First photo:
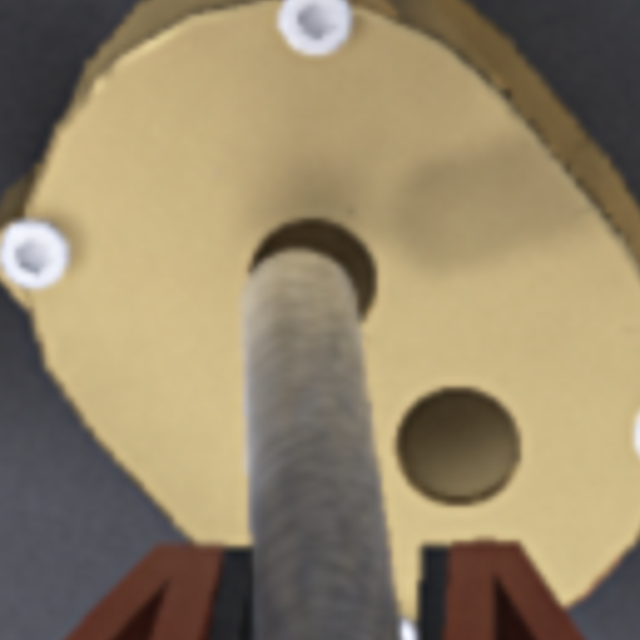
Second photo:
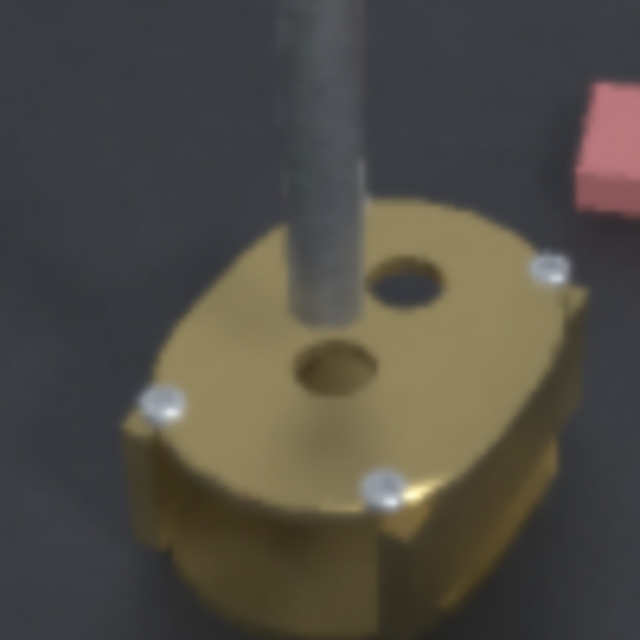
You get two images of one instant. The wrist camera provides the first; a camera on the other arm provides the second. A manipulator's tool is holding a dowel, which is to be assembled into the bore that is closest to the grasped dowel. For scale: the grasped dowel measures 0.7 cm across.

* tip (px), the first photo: (298, 307)
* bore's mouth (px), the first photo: (313, 281)
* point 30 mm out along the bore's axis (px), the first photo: (285, 434)
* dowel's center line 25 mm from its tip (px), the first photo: (311, 452)
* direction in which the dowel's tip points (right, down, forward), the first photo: [-0.13, -0.44, 0.89]
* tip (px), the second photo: (327, 307)
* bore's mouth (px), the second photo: (334, 368)
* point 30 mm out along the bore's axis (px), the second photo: (326, 104)
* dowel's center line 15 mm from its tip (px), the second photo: (322, 166)
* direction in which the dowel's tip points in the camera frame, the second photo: [-0.02, 0.80, 0.60]
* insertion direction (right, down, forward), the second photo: [-0.03, 0.75, 0.66]
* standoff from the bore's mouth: 8.0 mm
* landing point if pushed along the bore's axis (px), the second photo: (329, 373)
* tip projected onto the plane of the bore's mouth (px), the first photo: (305, 270)
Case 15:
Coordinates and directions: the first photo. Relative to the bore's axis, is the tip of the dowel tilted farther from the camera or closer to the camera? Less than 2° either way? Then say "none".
none
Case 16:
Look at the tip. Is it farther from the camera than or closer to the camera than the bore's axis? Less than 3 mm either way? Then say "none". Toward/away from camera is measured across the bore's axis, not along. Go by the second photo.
none
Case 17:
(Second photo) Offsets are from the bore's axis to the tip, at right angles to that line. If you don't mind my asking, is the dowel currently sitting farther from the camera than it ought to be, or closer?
closer
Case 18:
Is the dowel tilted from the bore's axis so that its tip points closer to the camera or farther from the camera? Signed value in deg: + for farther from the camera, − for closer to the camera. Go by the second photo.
-5
